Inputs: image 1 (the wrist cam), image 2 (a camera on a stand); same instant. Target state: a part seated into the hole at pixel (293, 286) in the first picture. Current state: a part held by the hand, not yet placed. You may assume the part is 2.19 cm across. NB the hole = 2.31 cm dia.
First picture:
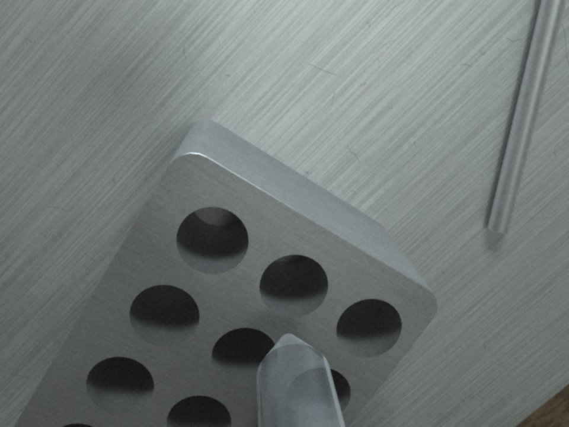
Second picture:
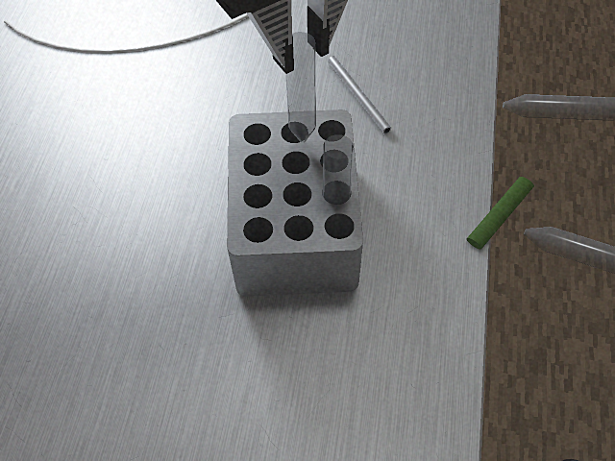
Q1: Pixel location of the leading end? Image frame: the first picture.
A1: (288, 340)
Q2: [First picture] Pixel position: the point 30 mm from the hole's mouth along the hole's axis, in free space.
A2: (303, 333)
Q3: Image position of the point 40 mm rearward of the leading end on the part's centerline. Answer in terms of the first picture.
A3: (300, 423)
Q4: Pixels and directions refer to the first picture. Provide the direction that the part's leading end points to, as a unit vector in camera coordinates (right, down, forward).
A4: [-0.07, -0.31, 0.95]
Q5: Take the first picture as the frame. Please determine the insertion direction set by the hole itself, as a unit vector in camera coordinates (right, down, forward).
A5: [-0.07, -0.31, 0.95]
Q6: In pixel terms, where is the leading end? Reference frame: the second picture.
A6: (302, 140)
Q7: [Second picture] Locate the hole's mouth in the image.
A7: (294, 132)
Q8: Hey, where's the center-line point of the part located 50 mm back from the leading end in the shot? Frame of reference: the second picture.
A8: (301, 99)
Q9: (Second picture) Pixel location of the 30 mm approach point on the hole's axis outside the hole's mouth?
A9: (293, 108)
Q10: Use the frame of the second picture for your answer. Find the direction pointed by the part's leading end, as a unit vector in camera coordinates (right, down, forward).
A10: [0.01, 0.52, 0.86]
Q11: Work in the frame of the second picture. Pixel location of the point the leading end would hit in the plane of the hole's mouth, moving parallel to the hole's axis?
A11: (303, 145)
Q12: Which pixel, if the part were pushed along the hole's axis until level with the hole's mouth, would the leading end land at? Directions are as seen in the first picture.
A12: (286, 328)
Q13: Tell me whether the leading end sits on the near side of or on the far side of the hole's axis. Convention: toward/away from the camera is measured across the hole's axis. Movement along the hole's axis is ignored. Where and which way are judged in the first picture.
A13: far side
